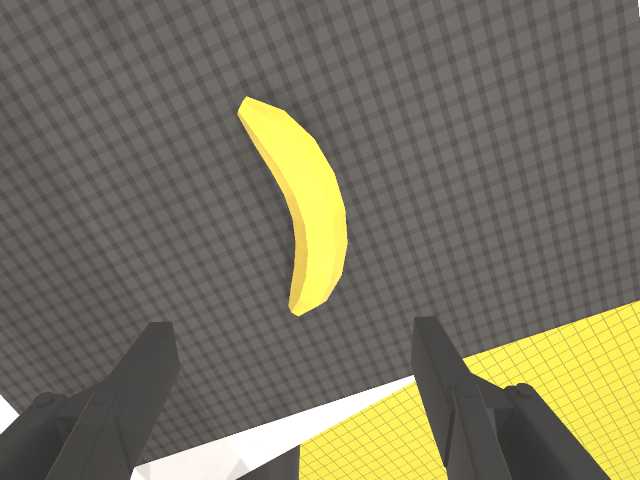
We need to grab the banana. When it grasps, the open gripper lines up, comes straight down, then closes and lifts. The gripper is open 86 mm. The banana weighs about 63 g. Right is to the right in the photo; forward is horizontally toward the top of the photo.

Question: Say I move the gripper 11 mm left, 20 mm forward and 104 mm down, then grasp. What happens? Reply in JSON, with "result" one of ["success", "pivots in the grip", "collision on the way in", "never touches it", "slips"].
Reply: {"result": "success"}

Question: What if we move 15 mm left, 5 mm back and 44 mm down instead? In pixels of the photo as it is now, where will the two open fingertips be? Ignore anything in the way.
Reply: (175, 297) and (358, 293)

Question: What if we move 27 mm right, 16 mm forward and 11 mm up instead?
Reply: (241, 326) and (507, 321)

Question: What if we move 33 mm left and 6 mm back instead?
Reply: (90, 360) and (322, 356)

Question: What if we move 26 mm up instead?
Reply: (149, 399) and (430, 393)
